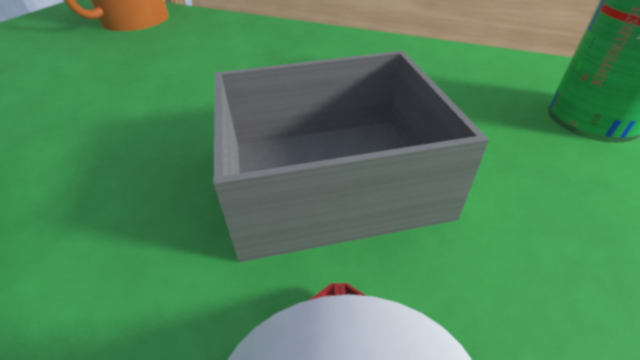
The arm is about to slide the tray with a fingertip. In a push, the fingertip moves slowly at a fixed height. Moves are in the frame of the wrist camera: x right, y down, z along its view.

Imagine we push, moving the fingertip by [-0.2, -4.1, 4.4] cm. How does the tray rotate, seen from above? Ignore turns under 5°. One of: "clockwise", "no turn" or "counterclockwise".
no turn

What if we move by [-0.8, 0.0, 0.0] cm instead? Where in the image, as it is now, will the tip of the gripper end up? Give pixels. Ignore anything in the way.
[323, 293]

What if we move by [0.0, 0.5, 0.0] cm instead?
[339, 304]

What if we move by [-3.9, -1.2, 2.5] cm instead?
[266, 257]

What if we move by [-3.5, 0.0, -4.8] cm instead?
[245, 339]
